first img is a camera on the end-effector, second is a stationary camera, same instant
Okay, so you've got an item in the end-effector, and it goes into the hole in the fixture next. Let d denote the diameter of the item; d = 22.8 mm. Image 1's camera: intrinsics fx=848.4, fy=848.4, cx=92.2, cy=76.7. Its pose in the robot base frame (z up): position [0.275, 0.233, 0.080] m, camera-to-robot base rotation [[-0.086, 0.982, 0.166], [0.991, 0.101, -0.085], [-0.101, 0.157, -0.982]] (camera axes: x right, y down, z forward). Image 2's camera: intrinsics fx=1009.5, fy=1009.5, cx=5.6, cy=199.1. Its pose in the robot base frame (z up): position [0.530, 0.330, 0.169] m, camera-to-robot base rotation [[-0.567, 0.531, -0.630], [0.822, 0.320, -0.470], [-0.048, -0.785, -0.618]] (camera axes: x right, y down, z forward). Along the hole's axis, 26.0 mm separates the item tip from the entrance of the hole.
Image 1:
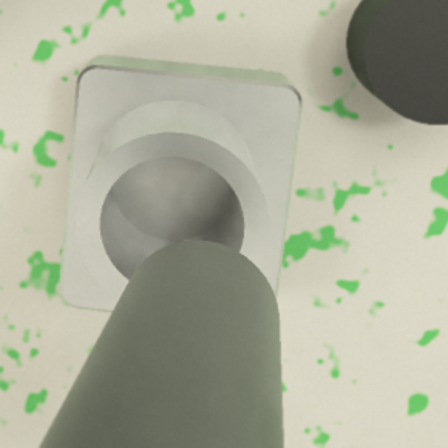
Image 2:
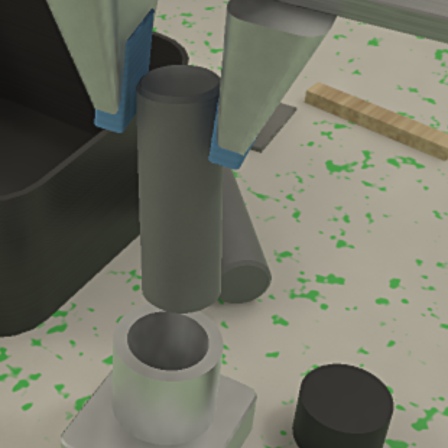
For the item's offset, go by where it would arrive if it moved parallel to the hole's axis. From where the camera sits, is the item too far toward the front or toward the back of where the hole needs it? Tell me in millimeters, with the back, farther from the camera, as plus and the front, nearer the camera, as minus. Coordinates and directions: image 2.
-5.5 mm
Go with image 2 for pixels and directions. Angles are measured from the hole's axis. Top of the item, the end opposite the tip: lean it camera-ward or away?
Camera-ward
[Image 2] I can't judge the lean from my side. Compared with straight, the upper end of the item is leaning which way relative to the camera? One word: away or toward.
away
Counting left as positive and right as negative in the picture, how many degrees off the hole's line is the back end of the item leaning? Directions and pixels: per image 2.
4°
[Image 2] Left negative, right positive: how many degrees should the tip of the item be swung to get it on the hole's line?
-4°
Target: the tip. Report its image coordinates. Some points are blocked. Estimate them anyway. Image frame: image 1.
(200, 314)
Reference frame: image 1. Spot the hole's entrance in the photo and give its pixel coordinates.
(171, 226)
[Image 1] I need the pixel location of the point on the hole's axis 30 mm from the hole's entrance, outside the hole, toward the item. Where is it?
(169, 296)
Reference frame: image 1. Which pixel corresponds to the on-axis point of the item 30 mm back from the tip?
(179, 404)
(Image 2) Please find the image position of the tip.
(181, 292)
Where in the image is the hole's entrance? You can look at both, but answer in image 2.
(167, 340)
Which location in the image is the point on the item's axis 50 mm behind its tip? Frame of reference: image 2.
(180, 141)
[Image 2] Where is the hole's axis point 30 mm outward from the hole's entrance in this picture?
(173, 269)
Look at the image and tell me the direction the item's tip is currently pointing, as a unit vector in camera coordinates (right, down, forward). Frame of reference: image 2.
[0.09, 0.86, 0.51]
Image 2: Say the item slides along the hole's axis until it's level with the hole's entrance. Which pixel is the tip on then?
(176, 354)
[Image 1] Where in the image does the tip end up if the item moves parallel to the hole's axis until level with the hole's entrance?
(196, 250)
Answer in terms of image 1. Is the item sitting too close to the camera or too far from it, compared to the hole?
Too far
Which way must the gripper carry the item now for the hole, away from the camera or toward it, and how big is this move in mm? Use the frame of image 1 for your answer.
Toward the camera, 4.4 mm.
